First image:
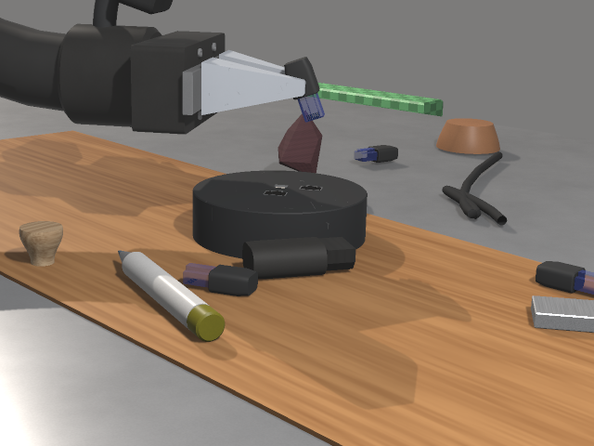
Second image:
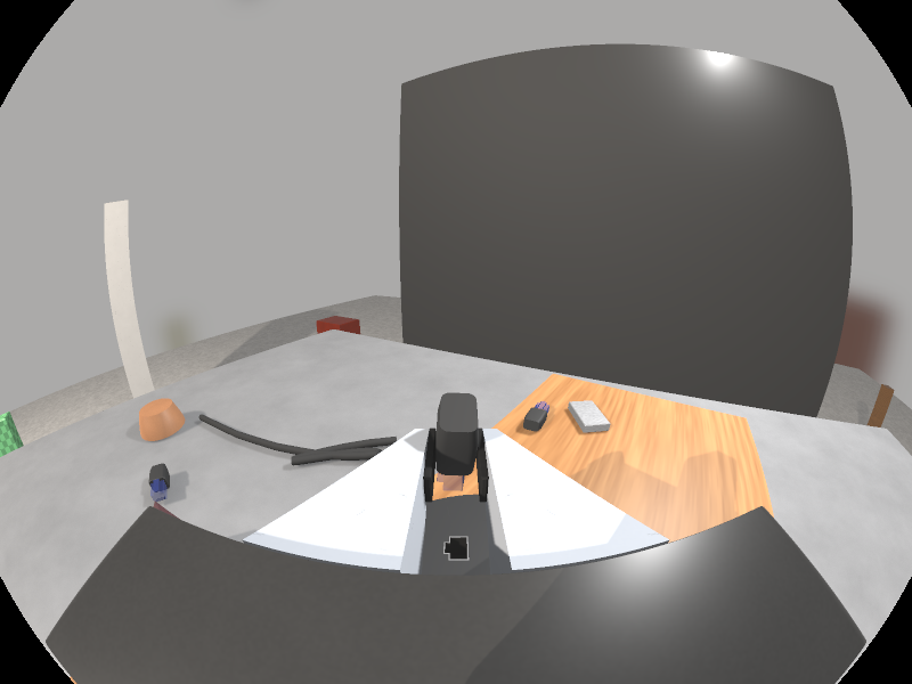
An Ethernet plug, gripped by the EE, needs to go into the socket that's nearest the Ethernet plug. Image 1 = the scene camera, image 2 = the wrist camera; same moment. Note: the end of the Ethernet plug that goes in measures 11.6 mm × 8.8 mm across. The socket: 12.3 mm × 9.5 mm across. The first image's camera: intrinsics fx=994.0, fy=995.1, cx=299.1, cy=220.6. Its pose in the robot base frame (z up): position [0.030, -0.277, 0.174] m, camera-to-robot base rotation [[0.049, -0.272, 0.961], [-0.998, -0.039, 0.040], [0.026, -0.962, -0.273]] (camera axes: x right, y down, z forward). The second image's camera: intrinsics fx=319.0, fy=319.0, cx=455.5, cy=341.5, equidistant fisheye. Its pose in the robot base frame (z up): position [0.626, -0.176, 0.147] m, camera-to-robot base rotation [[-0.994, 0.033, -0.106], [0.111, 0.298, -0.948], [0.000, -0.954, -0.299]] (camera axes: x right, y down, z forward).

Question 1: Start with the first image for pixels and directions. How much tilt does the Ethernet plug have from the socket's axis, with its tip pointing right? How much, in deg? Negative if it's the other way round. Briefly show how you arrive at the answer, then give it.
Tip at (315, 118)
30 mm back along its center line: (298, 71)
If it were straight, that would be at (316, 68)
The difference has a component of 17.8 px left
At about 1.7 px/mm, that's 17.8 / 1.7 = 10.5 mm
Its rear end leans asin(10.5 / 30) = 20° that way, so its tip points right
So: 20

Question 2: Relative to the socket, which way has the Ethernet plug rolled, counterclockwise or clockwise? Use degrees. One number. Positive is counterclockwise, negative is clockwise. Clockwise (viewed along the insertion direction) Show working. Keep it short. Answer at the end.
Across its tip, its midline runs from (306, 121) to (324, 115)
Matched to the socket, that would run from (306, 121) to (324, 115)
So it's rolled about 0°
So: 0

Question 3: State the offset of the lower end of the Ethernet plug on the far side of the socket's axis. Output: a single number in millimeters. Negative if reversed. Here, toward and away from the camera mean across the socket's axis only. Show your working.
The first image: tip at (315, 118), socket at (310, 188)
The second image: tip at (452, 476), socket at (458, 547)
Let g be the gap along the axis, d the offset away from the first image's camera, and s the offset to the right in the first image
s ≈ 1.3 mm
In the first image it looks 41.6 mm out along the axis: 0.97 g + 0.24 d = 41.6
In the second image it looks -2.2 mm across the axis (right is positive): -0.99 d - 0.15 s = -2.2
Solving: g = 42.4 mm, d = 2.0 mm
So: 2.0

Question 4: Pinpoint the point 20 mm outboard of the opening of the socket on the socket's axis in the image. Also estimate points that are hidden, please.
(311, 156)

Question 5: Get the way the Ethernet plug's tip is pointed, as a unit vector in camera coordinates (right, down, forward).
[0.32, 0.91, 0.25]

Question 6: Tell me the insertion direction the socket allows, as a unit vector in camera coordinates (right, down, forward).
[-0.03, 0.96, 0.27]

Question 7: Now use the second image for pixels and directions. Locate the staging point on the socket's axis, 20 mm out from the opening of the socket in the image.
(458, 519)

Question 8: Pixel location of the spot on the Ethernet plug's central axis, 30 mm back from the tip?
(457, 425)

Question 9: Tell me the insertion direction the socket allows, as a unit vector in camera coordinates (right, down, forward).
[0.00, 0.95, 0.30]

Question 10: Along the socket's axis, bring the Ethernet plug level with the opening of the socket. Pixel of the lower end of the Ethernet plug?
(453, 546)

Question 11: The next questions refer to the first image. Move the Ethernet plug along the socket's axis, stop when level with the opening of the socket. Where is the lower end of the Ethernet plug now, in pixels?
(313, 187)

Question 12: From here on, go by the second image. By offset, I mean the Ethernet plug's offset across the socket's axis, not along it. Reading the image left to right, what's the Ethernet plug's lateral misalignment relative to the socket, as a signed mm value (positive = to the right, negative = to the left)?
-2.2 mm

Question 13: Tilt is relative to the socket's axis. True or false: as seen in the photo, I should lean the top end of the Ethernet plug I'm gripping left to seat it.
True

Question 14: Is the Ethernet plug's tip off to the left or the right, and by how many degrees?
The left, 3°
